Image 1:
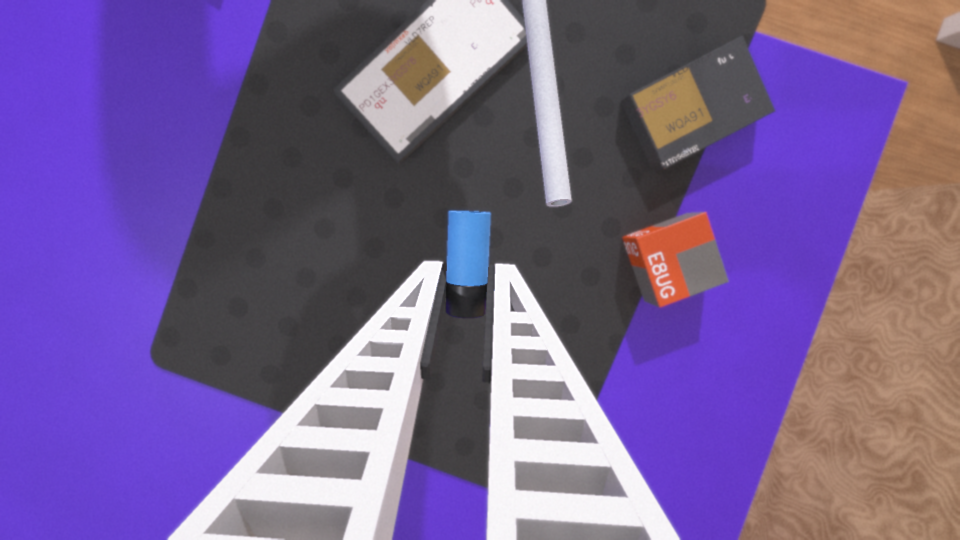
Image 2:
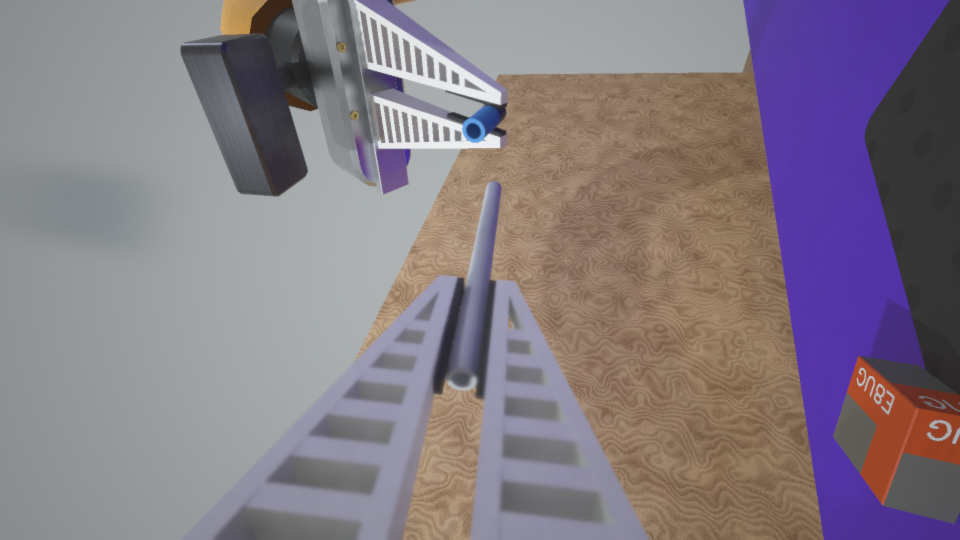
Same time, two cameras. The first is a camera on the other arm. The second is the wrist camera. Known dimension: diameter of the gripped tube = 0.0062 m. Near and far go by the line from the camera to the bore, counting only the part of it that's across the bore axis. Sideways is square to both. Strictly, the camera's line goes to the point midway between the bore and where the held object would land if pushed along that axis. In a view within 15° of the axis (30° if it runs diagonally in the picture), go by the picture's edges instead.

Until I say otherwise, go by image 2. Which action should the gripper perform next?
Swing the gripped tube's back end 8 degrees left and 18 degrees away from the camera, pivoting on its tip. Move the gripped tube 21 mm left and 10 mm toward the camera. Then push it straight in.
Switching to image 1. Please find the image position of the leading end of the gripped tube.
(558, 202)
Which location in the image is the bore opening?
(469, 212)
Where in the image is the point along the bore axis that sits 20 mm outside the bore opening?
(473, 121)
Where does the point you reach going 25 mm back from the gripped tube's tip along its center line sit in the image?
(547, 110)
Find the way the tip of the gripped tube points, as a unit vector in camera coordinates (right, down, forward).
[0.09, 0.98, -0.16]
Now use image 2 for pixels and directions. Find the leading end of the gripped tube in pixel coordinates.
(493, 188)
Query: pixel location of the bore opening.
(473, 131)
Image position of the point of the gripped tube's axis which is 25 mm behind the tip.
(489, 213)
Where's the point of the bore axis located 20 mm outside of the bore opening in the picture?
(450, 151)
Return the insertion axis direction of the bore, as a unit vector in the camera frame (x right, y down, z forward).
[0.40, -0.58, 0.71]
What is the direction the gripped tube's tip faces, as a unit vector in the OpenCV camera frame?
[0.10, -0.50, 0.86]
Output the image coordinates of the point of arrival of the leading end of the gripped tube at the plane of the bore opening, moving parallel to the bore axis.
(496, 185)
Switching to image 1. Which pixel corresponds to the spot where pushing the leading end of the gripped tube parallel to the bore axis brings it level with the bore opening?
(558, 214)
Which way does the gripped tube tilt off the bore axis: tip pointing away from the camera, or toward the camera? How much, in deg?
18 degrees toward
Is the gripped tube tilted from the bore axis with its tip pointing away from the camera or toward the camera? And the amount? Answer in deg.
18 degrees toward
